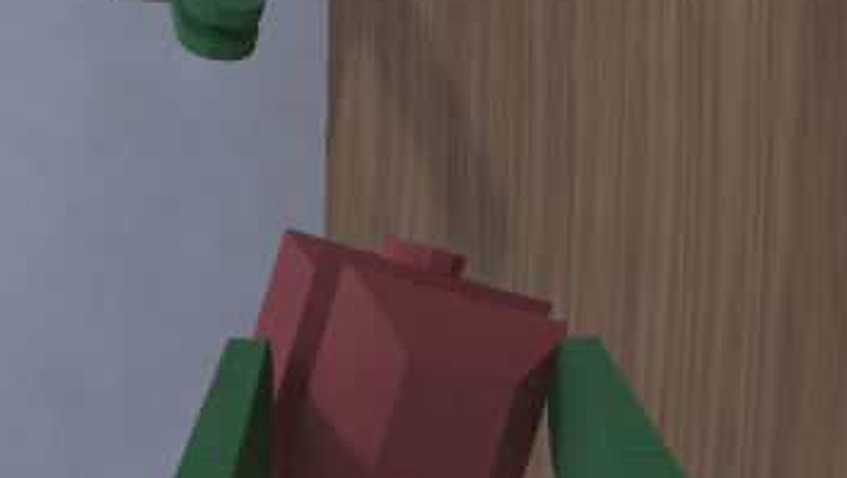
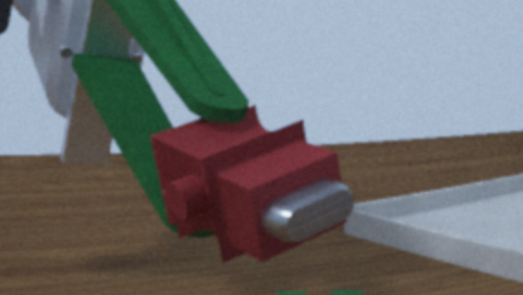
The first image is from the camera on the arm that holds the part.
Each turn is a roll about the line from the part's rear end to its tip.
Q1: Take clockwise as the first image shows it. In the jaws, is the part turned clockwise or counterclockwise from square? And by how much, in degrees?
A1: Clockwise, 17 deg

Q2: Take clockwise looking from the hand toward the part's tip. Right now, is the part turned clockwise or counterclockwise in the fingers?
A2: Clockwise

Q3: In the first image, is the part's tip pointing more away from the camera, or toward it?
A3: Away
